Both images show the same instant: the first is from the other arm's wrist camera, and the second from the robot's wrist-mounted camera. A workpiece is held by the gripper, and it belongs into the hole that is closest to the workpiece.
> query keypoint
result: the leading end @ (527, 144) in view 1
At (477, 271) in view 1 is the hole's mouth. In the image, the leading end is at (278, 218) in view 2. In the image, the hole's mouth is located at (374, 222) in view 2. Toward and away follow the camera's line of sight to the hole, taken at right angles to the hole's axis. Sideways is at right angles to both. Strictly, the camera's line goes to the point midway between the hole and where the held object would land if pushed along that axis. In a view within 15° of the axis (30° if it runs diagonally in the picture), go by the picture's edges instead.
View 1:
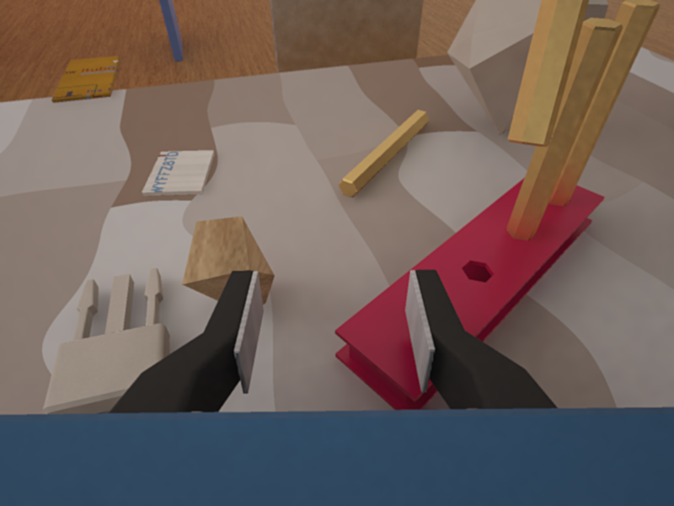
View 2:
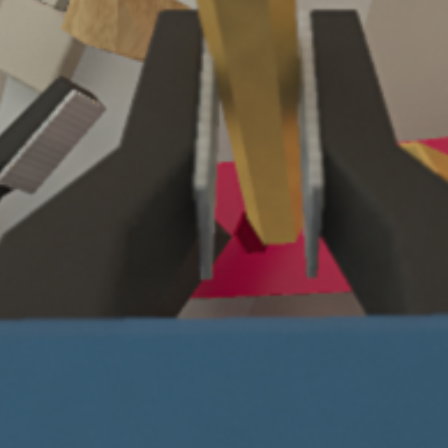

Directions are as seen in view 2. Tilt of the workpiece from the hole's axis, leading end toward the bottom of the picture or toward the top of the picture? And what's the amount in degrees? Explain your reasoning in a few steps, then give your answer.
Leading end at (278, 218)
50 mm back along its center line: (256, 72)
If it were straight, that would be at (75, 187)
The difference has a component of 141.1 px toward the top of the picture
At about 9.66 px/mm, that's 141.1 / 9.66 = 14.6 mm
Its rear end leans asin(14.6 / 50) = 17° that way, so its leading end points toward the bottom of the picture
Answer: down, 17 degrees
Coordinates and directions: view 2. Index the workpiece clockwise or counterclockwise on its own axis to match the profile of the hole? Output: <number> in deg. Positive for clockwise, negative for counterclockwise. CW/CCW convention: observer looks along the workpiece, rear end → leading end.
3
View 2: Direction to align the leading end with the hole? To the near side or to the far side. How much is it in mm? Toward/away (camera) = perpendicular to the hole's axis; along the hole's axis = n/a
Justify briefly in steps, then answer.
View 2: leading end at (278, 218), hole at (374, 222)
View 1: leading end at (527, 144), hole at (477, 271)
Let g be the gap along the axis, d the offset away from view 2's camera, and s the offset downward in view 2
s ≈ 1.8 mm
In view 2 it looks 14.3 mm out along the axis: 0.34 g + 0.94 d - 0.01 s = 14.3
In view 1 it looks 30.7 mm out along the axis: 0.73 g - 0.58 d - 0.37 s = 30.7
Solving: g = 42.8 mm, d = -0.2 mm
Answer: far side, 0.2 mm
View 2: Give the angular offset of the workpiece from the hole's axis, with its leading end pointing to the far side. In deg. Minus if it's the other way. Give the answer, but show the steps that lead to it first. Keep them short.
Leading end at (278, 218)
50 mm back along its center line: (256, 72)
If it were straight, that would be at (75, 187)
The difference has a component of 131.0 px to the near side
At about 8.01 px/mm, that's 131.0 / 8.01 = 16.4 mm
Its rear end leans asin(16.4 / 50) = 19° that way, so its leading end points to the far side
Answer: 19
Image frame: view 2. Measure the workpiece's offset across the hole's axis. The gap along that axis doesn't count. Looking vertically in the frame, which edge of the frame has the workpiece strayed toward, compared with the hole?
The bottom edge
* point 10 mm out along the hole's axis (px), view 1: (485, 246)
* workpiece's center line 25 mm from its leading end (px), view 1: (559, 21)
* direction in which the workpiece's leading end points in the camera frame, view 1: [-0.13, 0.94, 0.31]
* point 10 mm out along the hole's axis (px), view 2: (356, 219)
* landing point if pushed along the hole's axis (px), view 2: (375, 232)
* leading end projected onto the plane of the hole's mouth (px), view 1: (483, 274)
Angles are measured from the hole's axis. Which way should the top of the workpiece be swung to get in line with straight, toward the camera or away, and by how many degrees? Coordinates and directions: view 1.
Toward the camera, 26°
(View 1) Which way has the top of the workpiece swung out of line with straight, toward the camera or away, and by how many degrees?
Away from the camera, 26°
